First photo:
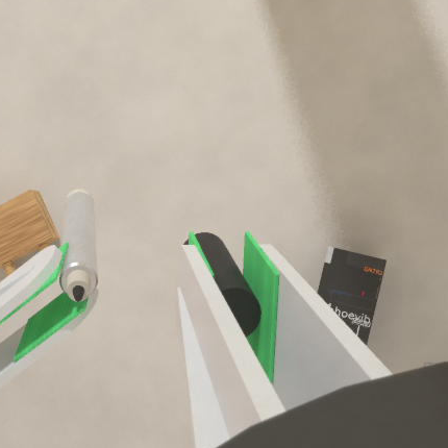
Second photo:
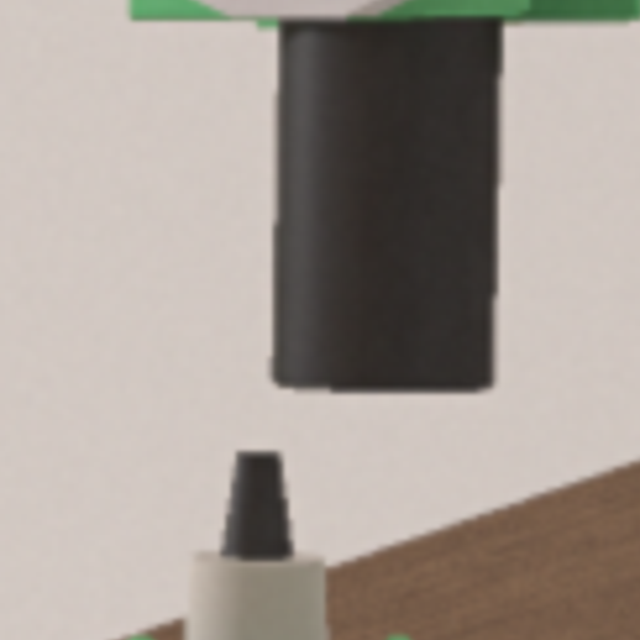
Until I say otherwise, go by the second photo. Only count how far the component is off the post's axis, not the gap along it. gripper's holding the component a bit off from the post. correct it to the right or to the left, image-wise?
to the left
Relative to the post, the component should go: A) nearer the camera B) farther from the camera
A
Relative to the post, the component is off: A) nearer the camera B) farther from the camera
B
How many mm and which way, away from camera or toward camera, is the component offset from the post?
34.2 mm away from the camera.
